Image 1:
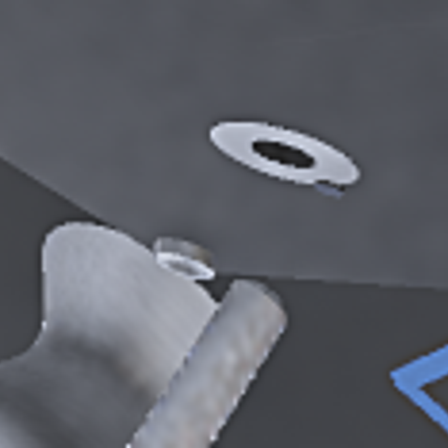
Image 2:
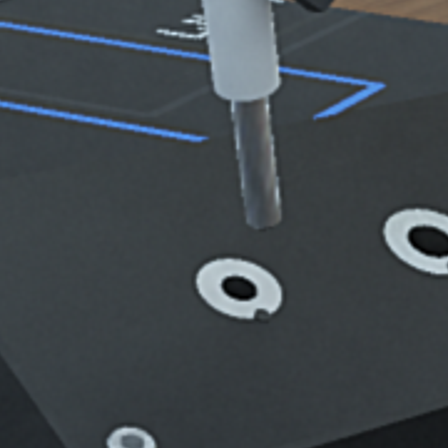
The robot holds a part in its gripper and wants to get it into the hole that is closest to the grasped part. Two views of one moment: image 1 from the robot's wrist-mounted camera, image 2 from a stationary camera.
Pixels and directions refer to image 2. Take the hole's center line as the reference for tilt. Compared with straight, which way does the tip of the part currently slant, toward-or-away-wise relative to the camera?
Toward the camera
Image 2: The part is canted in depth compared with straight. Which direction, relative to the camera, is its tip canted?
Toward the camera
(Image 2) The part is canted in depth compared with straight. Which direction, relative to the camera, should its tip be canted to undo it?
Away from the camera
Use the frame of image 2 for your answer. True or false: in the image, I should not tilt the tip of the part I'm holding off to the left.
False
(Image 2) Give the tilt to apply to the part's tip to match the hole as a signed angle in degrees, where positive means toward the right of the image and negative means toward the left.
-20°
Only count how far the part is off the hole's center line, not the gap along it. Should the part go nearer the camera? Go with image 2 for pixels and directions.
Yes
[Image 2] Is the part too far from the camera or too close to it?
Too far from the camera, by 1 mm.
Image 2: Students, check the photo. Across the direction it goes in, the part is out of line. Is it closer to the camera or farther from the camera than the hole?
Farther
